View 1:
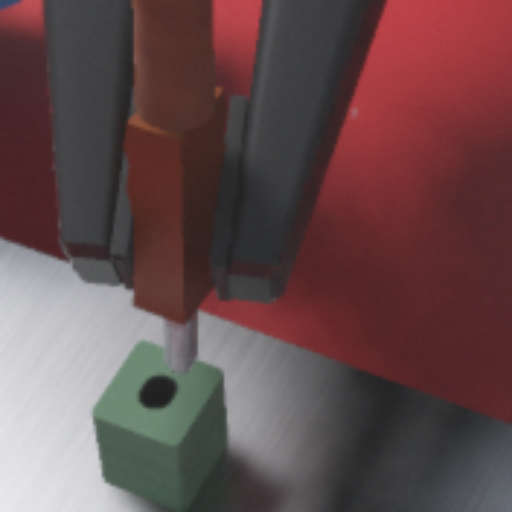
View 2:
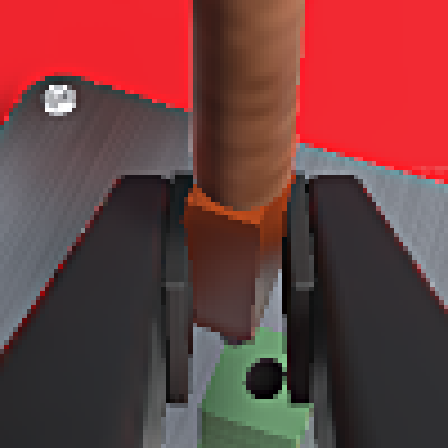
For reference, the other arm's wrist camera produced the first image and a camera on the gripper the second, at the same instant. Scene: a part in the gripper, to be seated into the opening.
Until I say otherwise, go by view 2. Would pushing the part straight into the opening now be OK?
No. Swing the part's rear end 6 degrees further from the camera, pivoting on its tip. Move the part 3.5 mm to the right and 1.2 mm nearer to the camera. Then slide it straight in.
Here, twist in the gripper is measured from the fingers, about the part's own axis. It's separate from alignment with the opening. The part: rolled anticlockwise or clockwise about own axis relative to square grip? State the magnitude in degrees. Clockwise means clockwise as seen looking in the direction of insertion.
clockwise, 19 degrees
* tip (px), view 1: (182, 366)
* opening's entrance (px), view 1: (157, 392)
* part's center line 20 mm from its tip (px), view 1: (178, 220)
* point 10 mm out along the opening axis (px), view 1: (150, 332)
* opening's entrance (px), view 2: (265, 378)
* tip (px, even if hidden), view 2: (236, 333)
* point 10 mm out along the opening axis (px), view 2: (272, 334)
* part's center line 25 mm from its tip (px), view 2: (240, 220)
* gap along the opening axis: 6.9 mm
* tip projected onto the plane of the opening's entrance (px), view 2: (233, 363)
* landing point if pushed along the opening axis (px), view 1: (186, 407)
